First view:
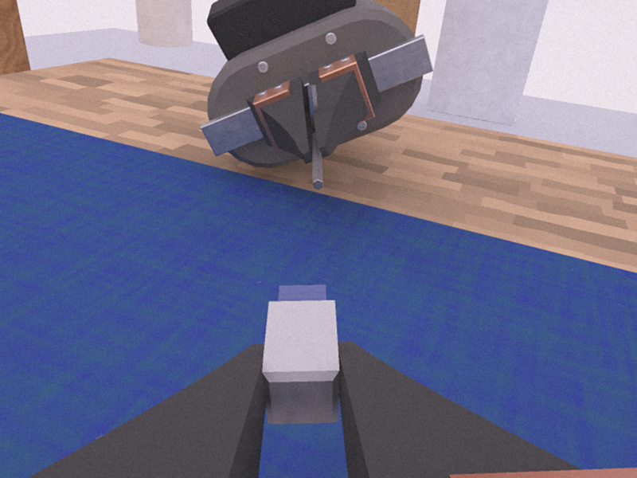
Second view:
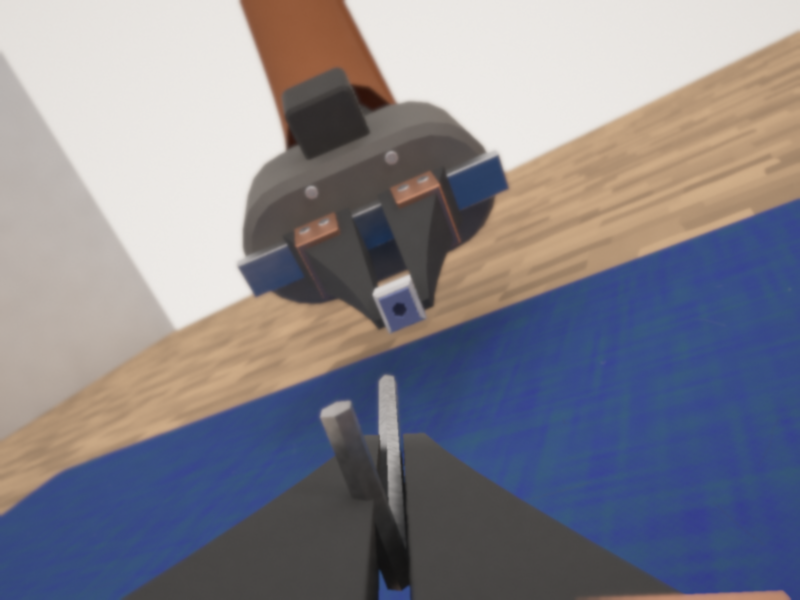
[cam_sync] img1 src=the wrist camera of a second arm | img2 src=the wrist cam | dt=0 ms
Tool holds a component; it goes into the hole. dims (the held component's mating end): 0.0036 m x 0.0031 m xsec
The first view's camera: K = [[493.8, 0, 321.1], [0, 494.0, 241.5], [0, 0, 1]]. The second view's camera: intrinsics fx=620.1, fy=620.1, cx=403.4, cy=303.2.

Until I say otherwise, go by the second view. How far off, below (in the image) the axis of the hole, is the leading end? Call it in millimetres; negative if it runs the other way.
5

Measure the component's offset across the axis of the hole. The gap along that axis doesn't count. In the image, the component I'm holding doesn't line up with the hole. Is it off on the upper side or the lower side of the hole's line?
lower

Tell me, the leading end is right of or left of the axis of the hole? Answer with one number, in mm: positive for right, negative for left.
-2

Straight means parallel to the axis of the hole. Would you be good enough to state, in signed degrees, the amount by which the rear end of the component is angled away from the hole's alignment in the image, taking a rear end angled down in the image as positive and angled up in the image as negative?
+6°

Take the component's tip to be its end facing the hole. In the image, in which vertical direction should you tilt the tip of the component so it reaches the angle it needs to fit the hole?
Down

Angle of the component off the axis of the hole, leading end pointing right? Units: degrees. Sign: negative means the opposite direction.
-2

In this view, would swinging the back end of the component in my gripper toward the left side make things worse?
No
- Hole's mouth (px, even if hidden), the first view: (303, 304)
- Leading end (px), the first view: (318, 184)
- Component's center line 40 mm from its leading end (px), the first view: (316, 145)
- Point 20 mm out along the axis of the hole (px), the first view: (304, 247)
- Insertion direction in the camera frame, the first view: [0.02, 0.56, -0.83]
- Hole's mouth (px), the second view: (399, 310)
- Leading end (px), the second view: (387, 382)
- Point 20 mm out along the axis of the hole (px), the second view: (399, 321)
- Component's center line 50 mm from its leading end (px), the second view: (394, 538)
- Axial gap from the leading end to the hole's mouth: 59 mm
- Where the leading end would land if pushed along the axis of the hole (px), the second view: (393, 328)
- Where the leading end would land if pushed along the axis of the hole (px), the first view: (322, 319)

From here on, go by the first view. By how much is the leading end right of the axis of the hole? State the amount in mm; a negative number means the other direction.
4

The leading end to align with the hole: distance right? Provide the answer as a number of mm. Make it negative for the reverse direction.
-4

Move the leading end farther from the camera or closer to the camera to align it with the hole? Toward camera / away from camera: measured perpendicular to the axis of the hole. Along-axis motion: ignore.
Closer

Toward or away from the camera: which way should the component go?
Toward the camera
